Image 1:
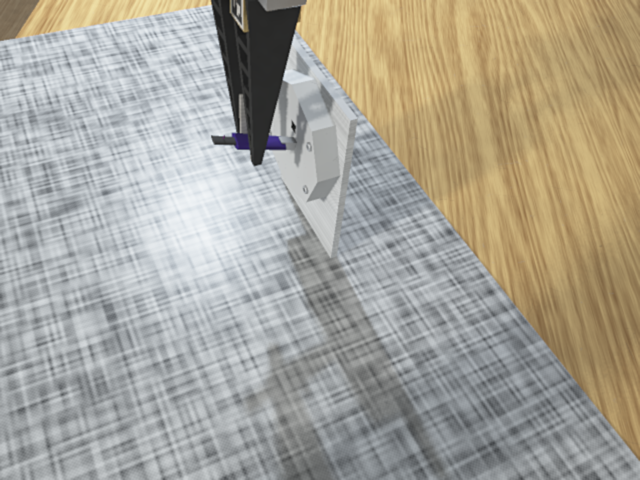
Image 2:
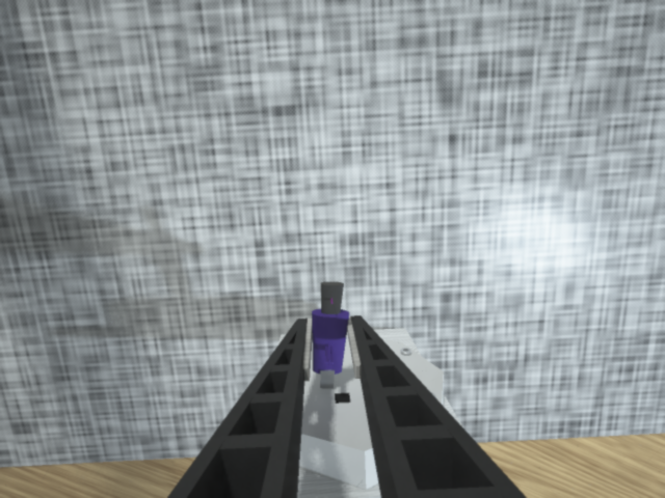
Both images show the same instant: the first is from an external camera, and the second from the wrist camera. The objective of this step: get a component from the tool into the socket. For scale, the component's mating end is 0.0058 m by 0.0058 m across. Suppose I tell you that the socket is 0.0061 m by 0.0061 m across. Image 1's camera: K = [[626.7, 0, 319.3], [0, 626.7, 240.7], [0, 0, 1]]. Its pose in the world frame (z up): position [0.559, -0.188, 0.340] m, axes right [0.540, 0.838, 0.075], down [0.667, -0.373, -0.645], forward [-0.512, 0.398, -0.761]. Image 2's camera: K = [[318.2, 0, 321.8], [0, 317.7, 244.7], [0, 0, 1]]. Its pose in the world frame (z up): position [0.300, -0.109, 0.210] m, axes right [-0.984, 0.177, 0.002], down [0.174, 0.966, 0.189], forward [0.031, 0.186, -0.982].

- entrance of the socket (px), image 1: (293, 126)
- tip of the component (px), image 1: (294, 143)
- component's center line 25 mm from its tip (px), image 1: (256, 142)
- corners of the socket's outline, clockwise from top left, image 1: (291, 119), (295, 125), (295, 133), (291, 127)
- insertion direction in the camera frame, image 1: [0.90, -0.29, 0.33]
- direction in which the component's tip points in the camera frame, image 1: [0.88, -0.04, 0.48]
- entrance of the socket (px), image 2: (342, 397)
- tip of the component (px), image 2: (326, 383)
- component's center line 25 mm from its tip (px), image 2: (329, 340)
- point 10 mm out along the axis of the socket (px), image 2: (341, 376)
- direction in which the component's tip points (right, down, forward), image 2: [-0.04, 0.89, 0.45]
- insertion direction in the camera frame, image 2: [0.06, 0.98, 0.19]
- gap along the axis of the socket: 2 mm
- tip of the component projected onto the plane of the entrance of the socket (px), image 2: (326, 386)
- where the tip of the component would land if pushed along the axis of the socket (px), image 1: (297, 142)
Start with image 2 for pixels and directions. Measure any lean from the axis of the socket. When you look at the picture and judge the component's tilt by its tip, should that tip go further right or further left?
The tip should go further right.
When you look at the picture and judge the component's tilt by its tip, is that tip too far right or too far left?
The tip is too far left.
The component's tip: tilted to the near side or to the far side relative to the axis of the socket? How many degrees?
16.1 degrees to the far side
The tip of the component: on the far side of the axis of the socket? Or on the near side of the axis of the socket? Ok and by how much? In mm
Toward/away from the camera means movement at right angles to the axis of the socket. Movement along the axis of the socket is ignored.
8 mm to the far side
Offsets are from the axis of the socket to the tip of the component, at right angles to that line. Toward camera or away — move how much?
8 mm toward the camera.
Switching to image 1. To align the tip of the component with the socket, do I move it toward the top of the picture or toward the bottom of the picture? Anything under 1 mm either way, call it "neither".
up
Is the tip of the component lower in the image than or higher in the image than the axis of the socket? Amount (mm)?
10 mm lower
